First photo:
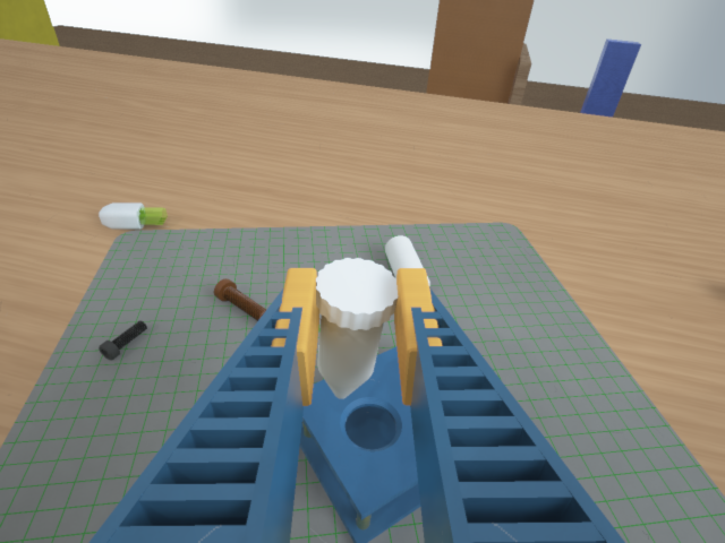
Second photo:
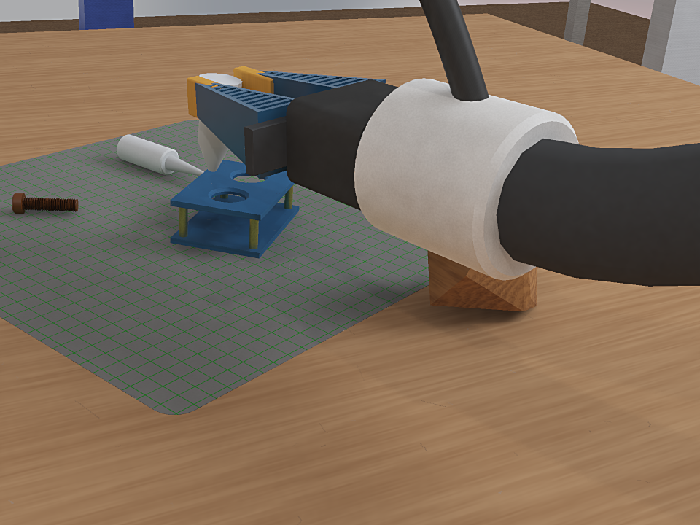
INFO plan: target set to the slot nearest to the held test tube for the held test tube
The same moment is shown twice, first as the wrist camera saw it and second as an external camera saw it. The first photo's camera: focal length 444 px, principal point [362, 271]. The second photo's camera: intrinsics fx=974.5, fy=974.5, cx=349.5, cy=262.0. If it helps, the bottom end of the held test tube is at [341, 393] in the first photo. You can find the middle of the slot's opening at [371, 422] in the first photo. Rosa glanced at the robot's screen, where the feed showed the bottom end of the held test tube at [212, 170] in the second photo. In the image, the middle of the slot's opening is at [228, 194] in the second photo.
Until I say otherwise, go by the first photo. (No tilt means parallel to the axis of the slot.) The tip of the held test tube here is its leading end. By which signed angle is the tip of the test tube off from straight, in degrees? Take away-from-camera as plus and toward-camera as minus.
+2°
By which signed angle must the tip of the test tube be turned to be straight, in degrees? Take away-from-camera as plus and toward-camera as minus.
-2°
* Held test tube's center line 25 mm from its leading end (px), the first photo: [348, 346]
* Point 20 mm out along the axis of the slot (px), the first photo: [375, 389]
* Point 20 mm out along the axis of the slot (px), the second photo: [229, 161]
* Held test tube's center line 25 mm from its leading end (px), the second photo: [216, 126]
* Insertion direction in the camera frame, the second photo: [-0.07, 0.90, 0.42]
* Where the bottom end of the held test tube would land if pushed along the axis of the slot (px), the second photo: [211, 199]
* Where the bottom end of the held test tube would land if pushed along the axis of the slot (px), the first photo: [339, 421]
